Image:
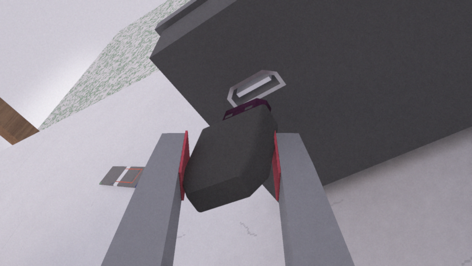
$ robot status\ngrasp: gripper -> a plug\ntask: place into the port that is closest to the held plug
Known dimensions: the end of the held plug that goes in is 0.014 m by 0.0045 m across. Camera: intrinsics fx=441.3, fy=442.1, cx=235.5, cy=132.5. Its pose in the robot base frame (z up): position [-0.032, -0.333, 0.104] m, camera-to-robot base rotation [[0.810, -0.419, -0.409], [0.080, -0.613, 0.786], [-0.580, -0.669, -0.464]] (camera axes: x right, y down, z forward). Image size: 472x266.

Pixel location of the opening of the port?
(253, 88)
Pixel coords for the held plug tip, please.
(245, 110)
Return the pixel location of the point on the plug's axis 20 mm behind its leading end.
(231, 152)
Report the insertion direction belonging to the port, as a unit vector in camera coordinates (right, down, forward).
[0.09, -0.62, 0.78]
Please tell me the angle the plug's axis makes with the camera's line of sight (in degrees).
32
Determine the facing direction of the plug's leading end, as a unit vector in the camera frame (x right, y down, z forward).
[0.18, -0.54, 0.82]
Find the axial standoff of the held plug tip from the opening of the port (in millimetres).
8
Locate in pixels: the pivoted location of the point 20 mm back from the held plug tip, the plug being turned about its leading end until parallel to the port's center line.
(238, 159)
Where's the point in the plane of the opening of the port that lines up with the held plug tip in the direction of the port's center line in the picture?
(247, 95)
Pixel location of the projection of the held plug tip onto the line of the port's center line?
(251, 103)
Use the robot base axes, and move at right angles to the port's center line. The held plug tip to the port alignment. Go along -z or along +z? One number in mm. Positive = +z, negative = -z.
+1
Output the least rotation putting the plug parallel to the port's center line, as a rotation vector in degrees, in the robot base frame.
[7, 0, 1]
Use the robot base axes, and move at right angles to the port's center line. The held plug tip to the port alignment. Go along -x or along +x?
+x
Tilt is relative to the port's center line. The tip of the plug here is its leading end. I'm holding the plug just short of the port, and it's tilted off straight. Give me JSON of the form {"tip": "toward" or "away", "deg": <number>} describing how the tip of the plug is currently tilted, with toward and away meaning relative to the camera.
{"tip": "away", "deg": 5}
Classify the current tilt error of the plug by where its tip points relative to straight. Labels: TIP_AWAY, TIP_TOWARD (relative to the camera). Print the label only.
TIP_AWAY
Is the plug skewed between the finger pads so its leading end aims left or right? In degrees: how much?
10 deg right
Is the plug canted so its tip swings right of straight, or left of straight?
Right
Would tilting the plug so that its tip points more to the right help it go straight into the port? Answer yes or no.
no
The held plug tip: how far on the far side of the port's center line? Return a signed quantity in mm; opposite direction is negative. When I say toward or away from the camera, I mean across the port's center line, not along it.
+2
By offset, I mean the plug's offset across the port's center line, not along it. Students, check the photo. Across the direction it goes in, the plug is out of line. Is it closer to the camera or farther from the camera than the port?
Farther
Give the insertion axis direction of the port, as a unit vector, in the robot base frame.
[0.02, 1.00, 0.00]
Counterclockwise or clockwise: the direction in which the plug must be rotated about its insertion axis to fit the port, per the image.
counterclockwise
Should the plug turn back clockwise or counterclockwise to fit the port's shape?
counterclockwise
